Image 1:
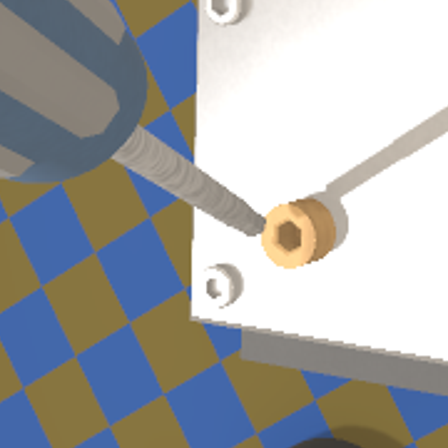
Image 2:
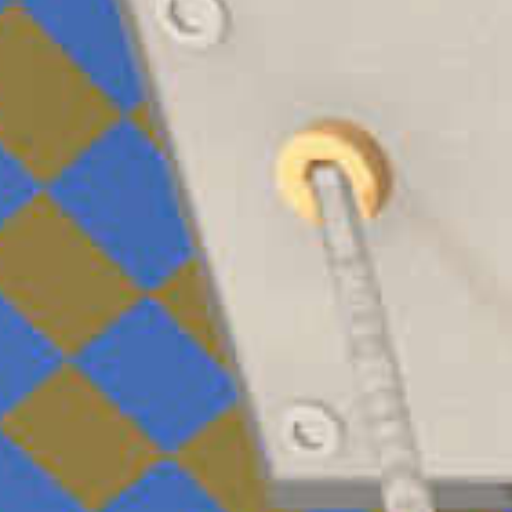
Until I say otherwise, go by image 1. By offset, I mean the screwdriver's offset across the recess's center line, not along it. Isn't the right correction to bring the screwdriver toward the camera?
Yes
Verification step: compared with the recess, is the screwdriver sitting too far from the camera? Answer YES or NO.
YES
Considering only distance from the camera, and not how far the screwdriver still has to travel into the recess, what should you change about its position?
Move it closer to the camera
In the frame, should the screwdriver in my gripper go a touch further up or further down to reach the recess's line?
down
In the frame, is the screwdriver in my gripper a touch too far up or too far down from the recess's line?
up
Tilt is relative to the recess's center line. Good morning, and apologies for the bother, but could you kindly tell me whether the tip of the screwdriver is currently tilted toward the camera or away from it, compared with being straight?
Away
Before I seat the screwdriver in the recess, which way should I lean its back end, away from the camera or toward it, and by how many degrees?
Away from the camera, by 34 degrees.
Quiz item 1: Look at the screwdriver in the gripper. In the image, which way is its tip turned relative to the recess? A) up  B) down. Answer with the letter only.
B
